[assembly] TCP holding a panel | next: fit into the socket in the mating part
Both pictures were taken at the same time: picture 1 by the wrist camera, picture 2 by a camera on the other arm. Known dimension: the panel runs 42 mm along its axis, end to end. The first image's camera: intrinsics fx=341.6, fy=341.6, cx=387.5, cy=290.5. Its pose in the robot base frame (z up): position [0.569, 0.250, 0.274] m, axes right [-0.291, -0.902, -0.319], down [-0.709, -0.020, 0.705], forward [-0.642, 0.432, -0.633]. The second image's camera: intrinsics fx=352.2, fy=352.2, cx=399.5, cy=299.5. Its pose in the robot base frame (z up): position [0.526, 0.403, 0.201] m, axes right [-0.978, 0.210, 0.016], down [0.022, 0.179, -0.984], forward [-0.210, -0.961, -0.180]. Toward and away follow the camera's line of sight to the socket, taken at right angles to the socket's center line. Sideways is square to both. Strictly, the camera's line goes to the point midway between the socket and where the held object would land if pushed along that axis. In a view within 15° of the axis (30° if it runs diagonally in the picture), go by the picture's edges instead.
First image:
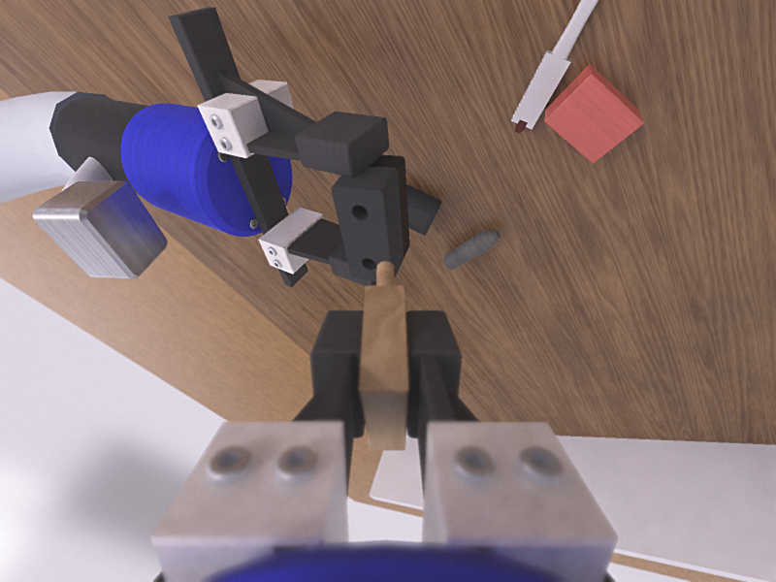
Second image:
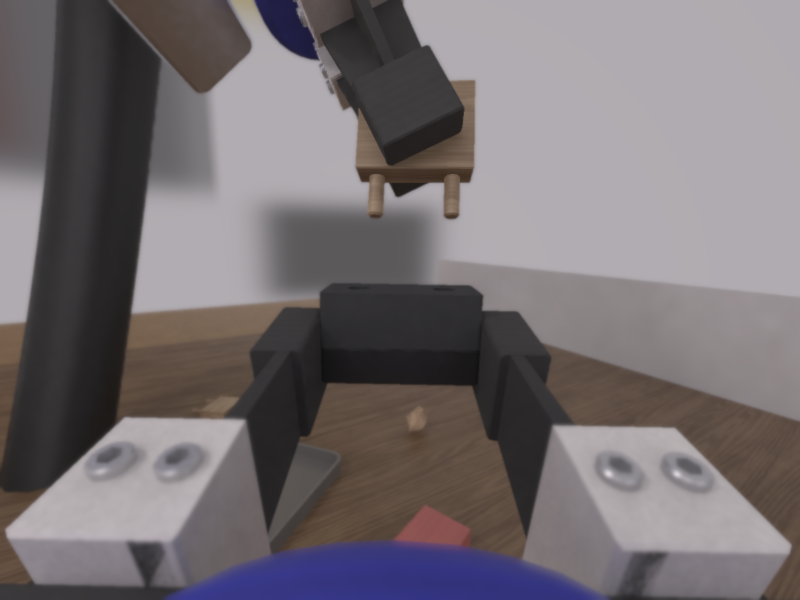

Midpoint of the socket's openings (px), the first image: [364, 240]
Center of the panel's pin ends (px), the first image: [386, 292]
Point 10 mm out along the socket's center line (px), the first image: [353, 258]
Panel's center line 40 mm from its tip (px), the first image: [385, 418]
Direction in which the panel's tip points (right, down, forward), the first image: [0.00, -0.74, 0.67]
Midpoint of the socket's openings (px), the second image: [401, 288]
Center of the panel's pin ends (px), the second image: [413, 216]
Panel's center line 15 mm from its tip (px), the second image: [414, 170]
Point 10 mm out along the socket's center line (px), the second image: [402, 251]
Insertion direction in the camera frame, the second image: [-0.02, 0.98, 0.19]
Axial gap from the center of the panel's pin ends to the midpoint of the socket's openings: 19.7 mm
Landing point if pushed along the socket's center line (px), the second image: [411, 281]
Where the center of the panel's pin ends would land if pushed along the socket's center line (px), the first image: [404, 253]
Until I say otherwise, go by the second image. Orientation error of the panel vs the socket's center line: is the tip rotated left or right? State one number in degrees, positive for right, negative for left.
-1
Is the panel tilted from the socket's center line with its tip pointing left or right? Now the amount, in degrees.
Left, 1°
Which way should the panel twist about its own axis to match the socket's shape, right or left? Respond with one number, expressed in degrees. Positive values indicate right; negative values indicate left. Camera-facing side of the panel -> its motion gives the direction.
4
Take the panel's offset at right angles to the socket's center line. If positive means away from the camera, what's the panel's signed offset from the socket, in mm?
+14.9 mm
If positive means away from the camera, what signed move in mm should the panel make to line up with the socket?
-14.9 mm
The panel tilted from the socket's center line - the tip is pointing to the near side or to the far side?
Near side
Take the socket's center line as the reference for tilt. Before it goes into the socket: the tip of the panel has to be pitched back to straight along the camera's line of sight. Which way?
Away from the lens
